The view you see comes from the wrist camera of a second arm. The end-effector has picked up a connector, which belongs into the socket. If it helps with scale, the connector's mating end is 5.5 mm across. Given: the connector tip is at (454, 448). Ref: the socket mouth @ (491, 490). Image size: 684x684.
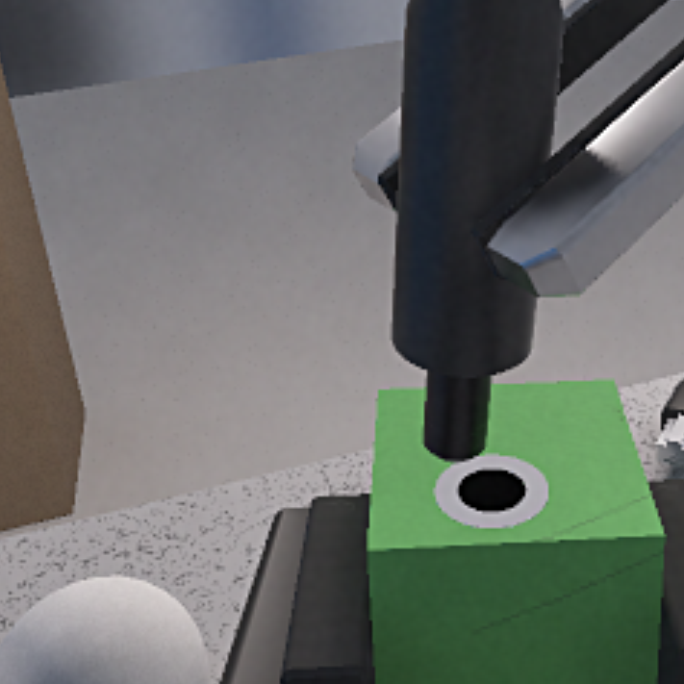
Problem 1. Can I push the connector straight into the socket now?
No. Swing the connector's tail end 5° to the left, pivoting on its tip. Shift the connector 3.2 mm to the right and 1.4 mm away from the viewer. Then push it straight in.

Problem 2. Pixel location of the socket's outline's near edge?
(492, 512)

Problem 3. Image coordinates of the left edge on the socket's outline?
(457, 491)

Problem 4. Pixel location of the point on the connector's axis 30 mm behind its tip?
(477, 121)

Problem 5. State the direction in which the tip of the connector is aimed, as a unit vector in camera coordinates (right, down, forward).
[-0.07, 0.93, 0.35]

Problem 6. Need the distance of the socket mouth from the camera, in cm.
9.8 cm

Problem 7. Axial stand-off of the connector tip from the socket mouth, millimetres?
5.4 mm

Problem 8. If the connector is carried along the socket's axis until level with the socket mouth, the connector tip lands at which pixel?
(455, 501)

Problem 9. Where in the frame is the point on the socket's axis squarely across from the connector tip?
(491, 438)

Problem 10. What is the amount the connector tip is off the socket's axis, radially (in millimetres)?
3.5 mm
